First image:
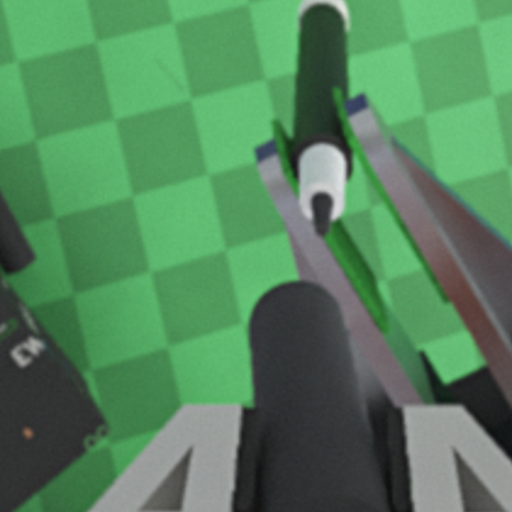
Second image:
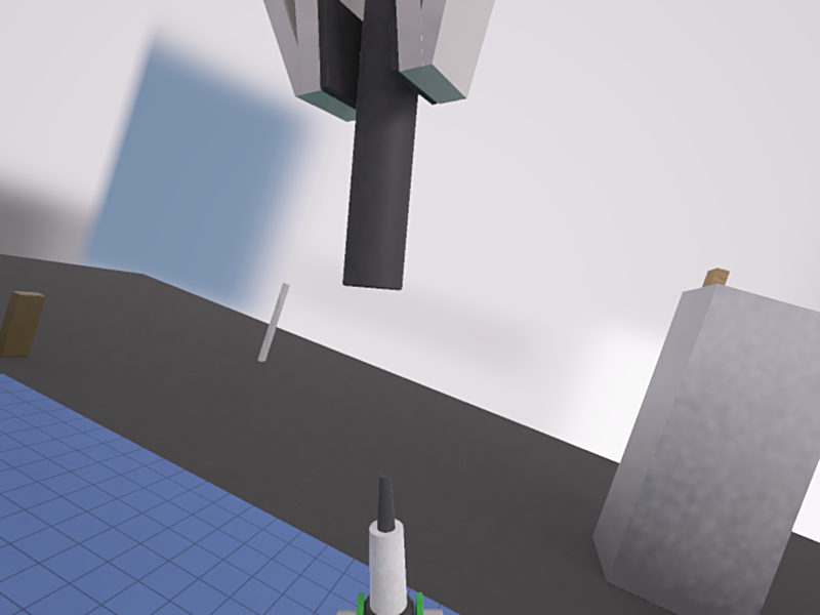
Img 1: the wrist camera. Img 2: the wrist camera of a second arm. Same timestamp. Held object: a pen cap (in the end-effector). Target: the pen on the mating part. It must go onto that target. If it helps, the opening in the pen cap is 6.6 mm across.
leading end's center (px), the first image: (296, 325)
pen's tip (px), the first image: (322, 229)
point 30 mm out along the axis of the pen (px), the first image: (321, 346)
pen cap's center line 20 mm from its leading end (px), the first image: (308, 408)
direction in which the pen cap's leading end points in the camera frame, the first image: [-0.06, -0.15, 0.99]
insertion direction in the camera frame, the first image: [0.01, -0.25, 0.97]
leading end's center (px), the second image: (372, 288)
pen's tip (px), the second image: (384, 475)
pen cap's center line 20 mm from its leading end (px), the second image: (382, 163)
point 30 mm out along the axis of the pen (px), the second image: (379, 288)
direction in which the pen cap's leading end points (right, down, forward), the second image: [-0.08, 1.00, 0.03]
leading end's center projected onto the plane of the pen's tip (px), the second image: (377, 467)
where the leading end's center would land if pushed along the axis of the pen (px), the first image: (300, 212)

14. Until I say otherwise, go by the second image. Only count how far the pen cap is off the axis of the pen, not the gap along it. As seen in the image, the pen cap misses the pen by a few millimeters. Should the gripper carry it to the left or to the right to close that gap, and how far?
To the right, 1.1 mm

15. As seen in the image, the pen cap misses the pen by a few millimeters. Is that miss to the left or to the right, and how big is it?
To the left, 1.1 mm

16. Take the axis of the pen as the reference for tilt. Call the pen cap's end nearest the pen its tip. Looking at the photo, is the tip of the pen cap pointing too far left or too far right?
It's pointing too far left.

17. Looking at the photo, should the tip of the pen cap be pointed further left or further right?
It should be pointed further right.

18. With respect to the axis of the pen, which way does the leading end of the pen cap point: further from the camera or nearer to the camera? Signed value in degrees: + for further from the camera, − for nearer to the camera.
-3

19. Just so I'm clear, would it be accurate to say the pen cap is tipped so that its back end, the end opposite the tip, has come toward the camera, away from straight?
No

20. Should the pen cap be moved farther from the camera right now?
No

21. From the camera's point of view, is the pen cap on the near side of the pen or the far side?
The far side.
